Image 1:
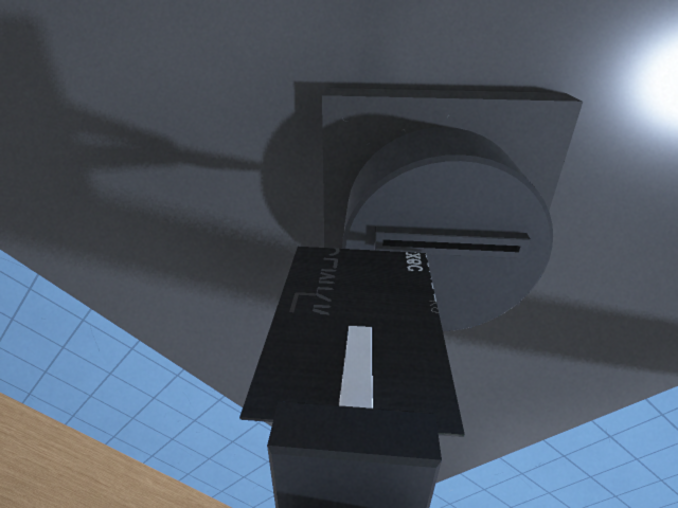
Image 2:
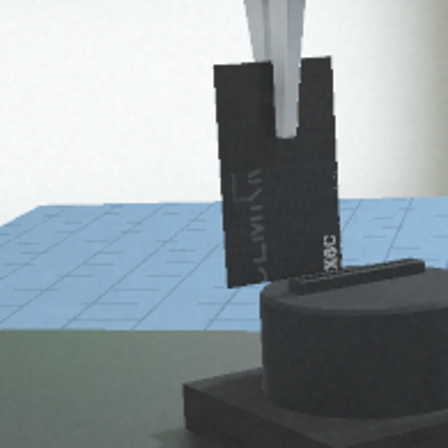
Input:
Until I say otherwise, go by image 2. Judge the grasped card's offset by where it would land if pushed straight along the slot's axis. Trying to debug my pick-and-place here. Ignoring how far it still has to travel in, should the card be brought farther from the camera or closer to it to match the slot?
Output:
Farther
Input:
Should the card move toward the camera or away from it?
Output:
away
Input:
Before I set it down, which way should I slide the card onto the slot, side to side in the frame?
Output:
Right
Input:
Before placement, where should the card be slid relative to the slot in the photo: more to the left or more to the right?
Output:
It should be slid more to the right.
